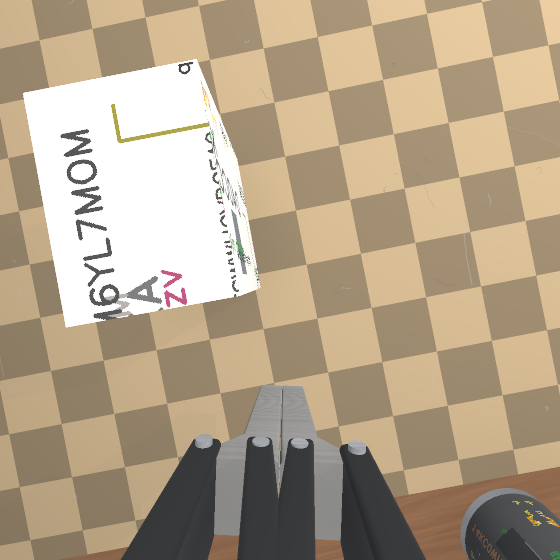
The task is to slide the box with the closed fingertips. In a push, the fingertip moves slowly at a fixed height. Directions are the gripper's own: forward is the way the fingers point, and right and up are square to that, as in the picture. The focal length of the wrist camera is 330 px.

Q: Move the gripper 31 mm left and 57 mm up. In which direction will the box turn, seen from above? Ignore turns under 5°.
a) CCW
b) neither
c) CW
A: b

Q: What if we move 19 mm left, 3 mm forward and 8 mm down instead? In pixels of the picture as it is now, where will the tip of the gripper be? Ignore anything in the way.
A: (238, 421)

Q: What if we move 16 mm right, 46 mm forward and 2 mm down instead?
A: (310, 380)

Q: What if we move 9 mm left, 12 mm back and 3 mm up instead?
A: (258, 411)
